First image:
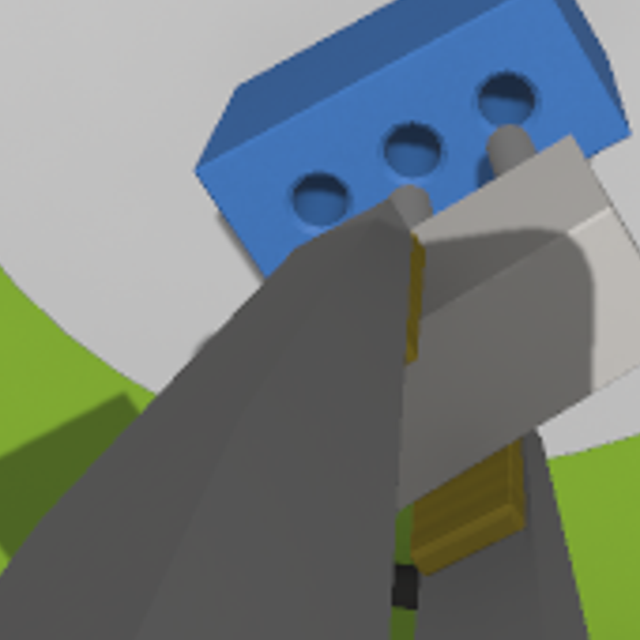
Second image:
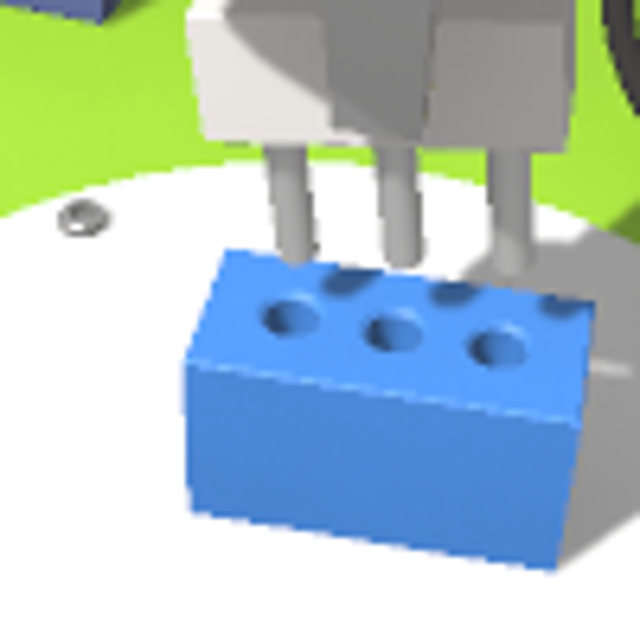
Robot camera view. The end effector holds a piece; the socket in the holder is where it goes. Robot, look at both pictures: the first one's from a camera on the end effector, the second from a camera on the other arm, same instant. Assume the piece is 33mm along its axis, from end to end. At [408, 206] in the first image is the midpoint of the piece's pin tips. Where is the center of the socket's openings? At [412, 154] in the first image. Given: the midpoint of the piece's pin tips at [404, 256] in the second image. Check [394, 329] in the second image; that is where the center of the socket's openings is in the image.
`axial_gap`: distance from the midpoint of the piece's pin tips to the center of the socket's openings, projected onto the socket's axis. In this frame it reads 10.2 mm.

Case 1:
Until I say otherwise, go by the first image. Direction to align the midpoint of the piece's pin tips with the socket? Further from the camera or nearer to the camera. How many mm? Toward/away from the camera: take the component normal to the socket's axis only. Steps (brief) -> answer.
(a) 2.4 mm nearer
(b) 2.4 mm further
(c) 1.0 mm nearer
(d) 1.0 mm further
The first image: leading end at [408, 206], socket at [412, 154]
The second image: leading end at [404, 256], socket at [394, 329]
Let g be the gap along the axis, d the offset away from the first image's camera, and s the offset to the right in the first image
s ≈ 0.2 mm
In the first image it looks 5.2 mm out along the axis: 0.42 g + 0.91 d = 5.2
In the second image it looks 8.1 mm out along the axis: 0.73 g + 0.5 d + 0.46 s = 8.1
Solving: g = 10.3 mm, d = 1.0 mm
=> c

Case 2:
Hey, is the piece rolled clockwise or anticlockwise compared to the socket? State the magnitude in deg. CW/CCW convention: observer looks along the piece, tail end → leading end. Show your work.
Across its leading end, its midline runs from [288, 277] to [526, 135]
Matched to the socket, that would run from [288, 277] to [526, 135]
So it's rolled about 0°
=> 0°

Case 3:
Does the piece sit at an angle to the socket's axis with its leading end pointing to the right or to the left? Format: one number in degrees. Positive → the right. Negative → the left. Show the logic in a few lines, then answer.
Leading end at [408, 206]
30 mm back along its center line: [437, 375]
If it were straight, that would be at [387, 387]
The difference has a component of 48.5 px to the right
At about 12.76 px/mm, that's 48.5 / 12.76 = 3.8 mm
Its tail end leans asin(3.8 / 30) = 7° that way, so its leading end points to the left
=> -7
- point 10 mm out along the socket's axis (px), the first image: [407, 196]
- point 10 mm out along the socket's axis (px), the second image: [399, 263]
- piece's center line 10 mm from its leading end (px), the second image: [397, 182]
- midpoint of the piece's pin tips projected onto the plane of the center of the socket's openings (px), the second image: [399, 324]
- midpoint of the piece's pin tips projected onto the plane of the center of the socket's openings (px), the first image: [413, 162]
